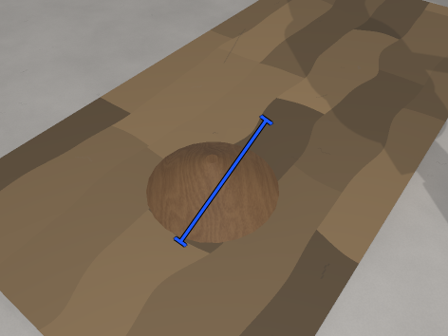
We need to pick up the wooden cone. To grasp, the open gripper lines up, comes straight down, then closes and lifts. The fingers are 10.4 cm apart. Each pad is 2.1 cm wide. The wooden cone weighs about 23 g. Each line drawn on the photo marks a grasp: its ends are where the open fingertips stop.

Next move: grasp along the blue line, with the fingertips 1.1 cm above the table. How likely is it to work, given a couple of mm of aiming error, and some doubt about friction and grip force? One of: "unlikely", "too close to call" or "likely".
unlikely
